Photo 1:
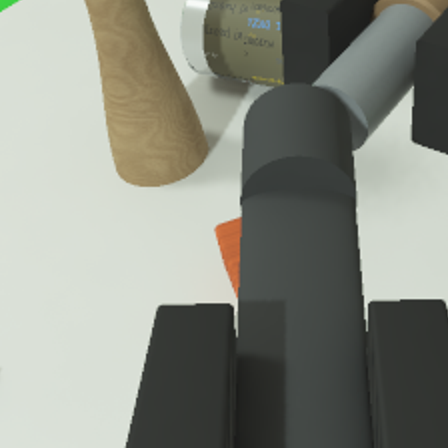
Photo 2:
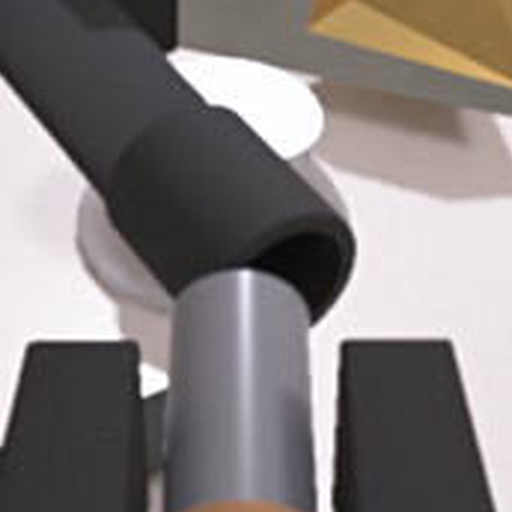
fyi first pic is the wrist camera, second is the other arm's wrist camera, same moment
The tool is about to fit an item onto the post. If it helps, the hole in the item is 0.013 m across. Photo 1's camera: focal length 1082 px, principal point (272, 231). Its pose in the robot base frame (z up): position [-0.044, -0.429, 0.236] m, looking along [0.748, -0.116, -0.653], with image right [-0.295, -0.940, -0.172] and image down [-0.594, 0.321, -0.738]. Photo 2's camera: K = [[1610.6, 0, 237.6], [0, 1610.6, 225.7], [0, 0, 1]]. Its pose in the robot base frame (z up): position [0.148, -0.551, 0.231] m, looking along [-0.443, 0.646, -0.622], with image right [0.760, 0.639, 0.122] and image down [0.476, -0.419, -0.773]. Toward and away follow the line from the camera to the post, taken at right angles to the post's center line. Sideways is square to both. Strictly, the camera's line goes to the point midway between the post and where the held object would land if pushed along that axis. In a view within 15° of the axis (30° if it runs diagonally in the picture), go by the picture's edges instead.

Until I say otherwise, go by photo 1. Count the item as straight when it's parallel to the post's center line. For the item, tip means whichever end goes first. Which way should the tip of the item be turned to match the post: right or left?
Right
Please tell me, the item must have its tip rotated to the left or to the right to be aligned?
To the right.
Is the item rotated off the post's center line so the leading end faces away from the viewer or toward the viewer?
away
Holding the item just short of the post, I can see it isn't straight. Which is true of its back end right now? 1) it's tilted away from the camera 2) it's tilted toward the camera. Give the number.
2
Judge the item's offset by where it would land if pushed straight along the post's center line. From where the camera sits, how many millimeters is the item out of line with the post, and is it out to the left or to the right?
3.2 mm, to the left
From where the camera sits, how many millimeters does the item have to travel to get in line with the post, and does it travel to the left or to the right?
3.2 mm, to the right
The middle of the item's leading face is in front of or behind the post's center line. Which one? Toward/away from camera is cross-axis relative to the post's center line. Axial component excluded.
behind
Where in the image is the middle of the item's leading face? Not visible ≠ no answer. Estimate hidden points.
(297, 127)
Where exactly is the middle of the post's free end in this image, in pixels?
(333, 119)
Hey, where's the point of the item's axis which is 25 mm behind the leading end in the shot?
(299, 234)
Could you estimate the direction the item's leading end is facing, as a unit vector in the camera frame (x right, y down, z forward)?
[0.01, -0.66, 0.75]
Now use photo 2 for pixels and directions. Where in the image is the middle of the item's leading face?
(283, 289)
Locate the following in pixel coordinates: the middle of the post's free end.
(239, 322)
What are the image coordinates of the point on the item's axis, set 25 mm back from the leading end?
(145, 135)
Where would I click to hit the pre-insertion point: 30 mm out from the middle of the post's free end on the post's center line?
(237, 116)
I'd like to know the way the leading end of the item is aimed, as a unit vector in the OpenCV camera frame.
[0.53, 0.59, -0.61]
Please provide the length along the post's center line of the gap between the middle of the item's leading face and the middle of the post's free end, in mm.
4.4
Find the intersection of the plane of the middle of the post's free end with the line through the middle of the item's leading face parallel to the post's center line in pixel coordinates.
(284, 323)
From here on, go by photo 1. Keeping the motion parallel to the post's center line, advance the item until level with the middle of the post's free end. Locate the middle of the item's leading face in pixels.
(311, 112)
